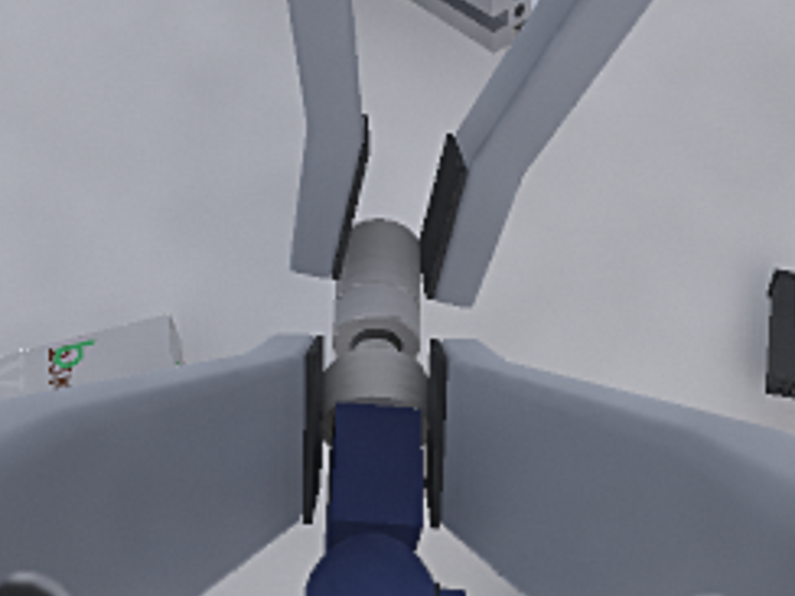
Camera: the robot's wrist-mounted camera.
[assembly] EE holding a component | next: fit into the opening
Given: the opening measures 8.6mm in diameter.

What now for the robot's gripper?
It's lined up and straight, so slide it straight in.
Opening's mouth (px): (376, 346)
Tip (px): (376, 353)
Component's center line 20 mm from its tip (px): (373, 453)
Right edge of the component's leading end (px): (399, 354)
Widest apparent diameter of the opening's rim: 52 px
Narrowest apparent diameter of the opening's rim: 35 px
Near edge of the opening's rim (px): (376, 328)
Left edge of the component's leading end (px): (352, 353)
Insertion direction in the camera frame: [0.05, -0.75, 0.66]
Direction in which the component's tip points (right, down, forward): [0.04, -0.75, 0.66]
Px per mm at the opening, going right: 6.1
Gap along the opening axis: 1.7 mm
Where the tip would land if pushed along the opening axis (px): (376, 346)
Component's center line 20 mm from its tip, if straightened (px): (372, 453)
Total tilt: 0 deg
